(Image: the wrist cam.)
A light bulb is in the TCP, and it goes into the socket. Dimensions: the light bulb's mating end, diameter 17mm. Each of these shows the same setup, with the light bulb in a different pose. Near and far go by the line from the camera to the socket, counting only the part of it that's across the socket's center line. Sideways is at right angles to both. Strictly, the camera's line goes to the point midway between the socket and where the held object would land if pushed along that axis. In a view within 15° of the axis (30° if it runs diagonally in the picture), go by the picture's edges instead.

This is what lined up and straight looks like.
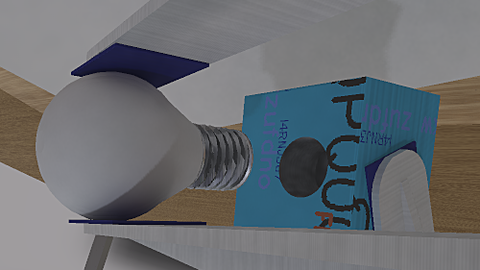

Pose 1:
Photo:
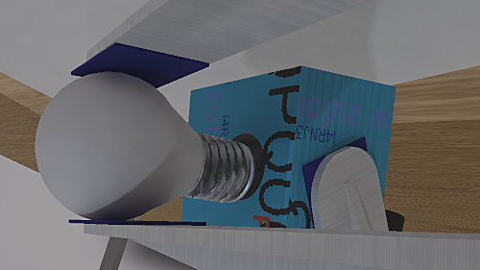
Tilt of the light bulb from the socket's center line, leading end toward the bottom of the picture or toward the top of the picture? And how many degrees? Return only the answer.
down, 5 degrees
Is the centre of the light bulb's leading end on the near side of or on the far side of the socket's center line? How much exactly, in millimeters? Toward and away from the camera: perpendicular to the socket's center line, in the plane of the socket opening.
near side, 1 mm
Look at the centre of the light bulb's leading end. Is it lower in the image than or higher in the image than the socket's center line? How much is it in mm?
lower, 2 mm
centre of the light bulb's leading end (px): [234, 173]
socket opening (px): [241, 166]
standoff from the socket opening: 3 mm

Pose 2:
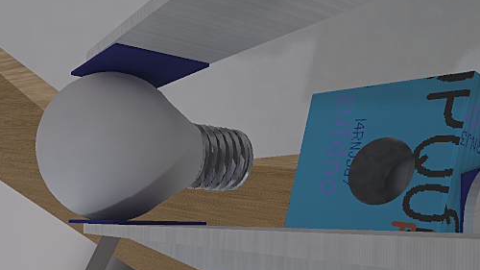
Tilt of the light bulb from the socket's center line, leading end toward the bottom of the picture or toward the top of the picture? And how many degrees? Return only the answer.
up, 9 degrees
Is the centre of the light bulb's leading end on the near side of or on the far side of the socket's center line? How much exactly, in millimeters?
far side, 21 mm
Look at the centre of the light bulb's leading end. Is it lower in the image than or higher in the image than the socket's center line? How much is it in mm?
lower, 10 mm
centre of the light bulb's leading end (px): [233, 160]
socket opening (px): [379, 171]
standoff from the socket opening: 30 mm

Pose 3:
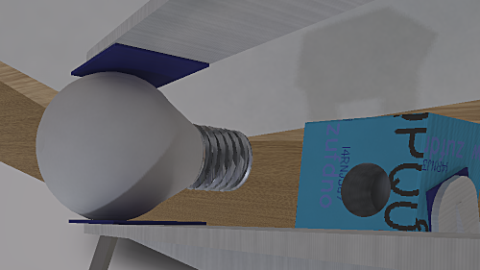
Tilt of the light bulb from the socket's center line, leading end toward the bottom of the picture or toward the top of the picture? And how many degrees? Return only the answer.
0 degrees
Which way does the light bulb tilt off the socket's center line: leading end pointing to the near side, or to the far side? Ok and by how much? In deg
0 degrees
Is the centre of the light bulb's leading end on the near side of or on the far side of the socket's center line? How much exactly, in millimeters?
0 mm
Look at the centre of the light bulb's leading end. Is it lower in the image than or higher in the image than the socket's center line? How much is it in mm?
higher, 5 mm
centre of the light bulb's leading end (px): [232, 161]
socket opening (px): [364, 189]
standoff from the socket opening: 59 mm

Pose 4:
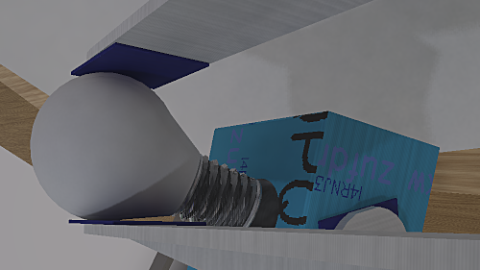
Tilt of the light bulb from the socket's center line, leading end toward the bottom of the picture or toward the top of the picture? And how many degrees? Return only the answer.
down, 12 degrees
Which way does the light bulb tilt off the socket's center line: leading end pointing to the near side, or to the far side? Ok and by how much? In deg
near side, 14 degrees
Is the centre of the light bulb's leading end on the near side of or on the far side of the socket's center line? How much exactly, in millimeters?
0 mm
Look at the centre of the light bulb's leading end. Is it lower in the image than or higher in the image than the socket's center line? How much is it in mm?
0 mm
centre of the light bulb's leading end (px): [244, 210]
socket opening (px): [254, 214]
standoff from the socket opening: 3 mm

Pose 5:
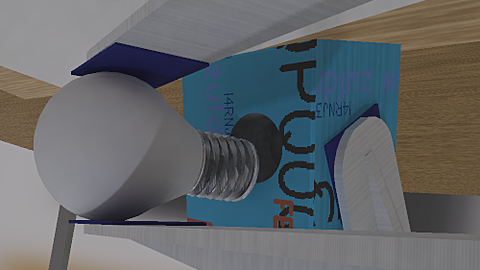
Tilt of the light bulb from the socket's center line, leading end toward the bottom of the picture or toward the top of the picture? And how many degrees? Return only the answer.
down, 15 degrees
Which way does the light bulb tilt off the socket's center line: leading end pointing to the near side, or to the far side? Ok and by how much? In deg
near side, 10 degrees
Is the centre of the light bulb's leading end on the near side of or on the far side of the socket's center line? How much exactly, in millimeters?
far side, 3 mm
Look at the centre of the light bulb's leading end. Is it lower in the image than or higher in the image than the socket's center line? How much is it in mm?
lower, 5 mm
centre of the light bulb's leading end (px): [240, 171]
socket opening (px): [253, 148]
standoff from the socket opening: 3 mm
